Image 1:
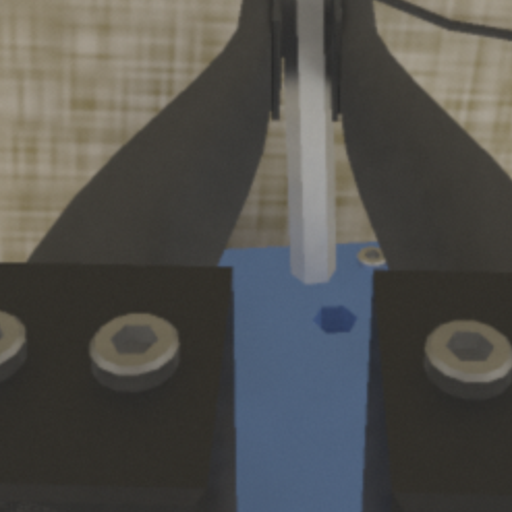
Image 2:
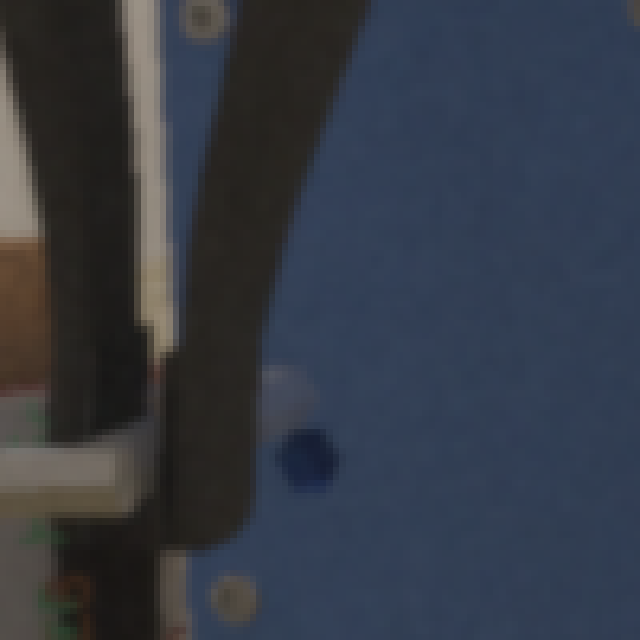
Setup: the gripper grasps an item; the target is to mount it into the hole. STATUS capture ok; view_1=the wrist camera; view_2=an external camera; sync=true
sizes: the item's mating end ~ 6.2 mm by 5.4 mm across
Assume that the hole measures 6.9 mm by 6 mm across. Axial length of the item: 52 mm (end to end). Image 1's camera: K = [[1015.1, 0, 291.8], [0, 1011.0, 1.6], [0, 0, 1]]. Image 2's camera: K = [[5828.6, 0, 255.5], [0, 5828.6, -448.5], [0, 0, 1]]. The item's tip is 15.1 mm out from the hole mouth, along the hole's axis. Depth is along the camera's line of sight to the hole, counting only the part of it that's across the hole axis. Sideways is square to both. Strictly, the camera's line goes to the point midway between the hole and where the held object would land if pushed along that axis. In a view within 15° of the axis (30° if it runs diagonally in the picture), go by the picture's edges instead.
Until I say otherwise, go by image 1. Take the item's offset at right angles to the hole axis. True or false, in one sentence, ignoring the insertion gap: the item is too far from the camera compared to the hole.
False, it is not too far from the camera.
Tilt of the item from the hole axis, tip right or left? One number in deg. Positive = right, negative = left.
+2
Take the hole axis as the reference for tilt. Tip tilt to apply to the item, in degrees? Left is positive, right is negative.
+2°
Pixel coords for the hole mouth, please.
[335, 319]
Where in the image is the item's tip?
[313, 272]
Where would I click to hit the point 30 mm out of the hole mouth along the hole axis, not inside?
[340, 145]
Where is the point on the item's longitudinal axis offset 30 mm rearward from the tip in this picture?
[308, 75]
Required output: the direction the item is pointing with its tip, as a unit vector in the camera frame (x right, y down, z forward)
[0.03, 0.93, 0.38]
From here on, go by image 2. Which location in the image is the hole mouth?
[308, 460]
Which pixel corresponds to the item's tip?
[288, 395]
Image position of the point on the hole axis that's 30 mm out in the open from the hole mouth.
[185, 510]
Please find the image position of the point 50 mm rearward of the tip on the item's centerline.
[89, 481]
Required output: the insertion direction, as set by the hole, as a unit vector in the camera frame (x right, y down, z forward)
[0.38, -0.01, 0.93]
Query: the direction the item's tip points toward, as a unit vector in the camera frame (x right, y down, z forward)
[0.34, -0.01, 0.94]
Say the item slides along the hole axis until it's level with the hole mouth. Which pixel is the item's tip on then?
[347, 372]
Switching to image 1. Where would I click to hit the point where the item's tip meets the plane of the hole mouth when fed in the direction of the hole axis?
[311, 360]
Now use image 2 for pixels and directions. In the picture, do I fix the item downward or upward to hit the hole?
Fix it downward in the picture.
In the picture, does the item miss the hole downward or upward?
It misses upward in the picture.
